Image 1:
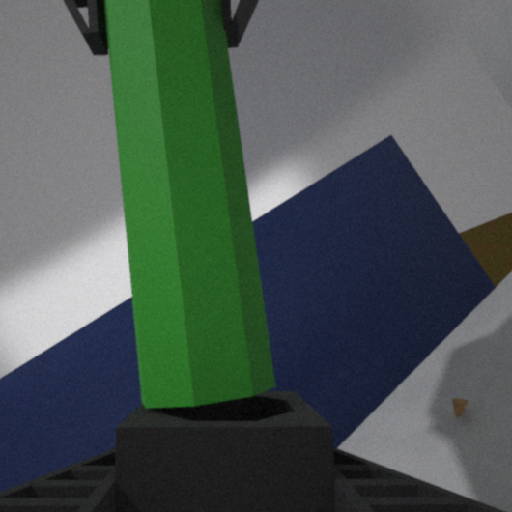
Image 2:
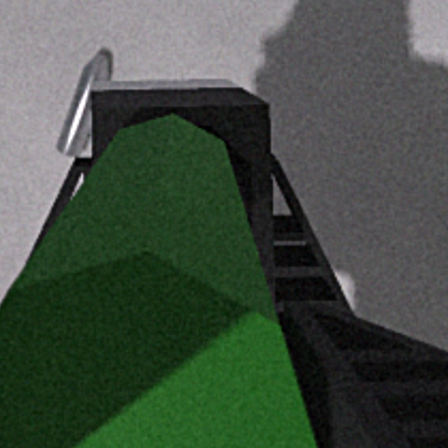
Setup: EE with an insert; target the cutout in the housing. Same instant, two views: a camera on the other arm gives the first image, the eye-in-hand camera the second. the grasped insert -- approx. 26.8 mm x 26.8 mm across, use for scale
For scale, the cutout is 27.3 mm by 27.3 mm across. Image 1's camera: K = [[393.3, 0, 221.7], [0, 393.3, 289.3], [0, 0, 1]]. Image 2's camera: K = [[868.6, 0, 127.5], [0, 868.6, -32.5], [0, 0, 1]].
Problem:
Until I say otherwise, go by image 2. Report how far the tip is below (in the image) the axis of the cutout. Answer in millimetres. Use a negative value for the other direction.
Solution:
-2

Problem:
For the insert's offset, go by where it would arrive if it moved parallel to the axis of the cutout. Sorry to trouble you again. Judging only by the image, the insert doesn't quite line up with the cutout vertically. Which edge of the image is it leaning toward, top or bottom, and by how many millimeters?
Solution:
Top, 2 mm

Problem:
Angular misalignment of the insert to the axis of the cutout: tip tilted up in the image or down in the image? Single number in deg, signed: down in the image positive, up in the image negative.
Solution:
2

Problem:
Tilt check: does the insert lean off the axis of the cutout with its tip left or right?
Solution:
right

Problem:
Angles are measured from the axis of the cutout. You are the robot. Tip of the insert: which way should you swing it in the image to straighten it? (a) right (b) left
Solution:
b
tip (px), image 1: (207, 394)
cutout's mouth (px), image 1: (224, 405)
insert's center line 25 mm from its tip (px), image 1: (194, 279)
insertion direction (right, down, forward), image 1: [0.00, 1.00, -0.09]
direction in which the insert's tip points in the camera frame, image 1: [0.12, 0.98, -0.14]
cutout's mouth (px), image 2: (183, 196)
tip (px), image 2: (166, 188)
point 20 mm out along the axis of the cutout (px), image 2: (196, 223)
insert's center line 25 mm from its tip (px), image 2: (162, 216)
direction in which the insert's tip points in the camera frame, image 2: [0.07, 0.07, 1.00]
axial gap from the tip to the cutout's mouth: 2 mm
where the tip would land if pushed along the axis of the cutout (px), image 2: (165, 186)
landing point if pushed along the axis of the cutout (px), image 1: (207, 403)
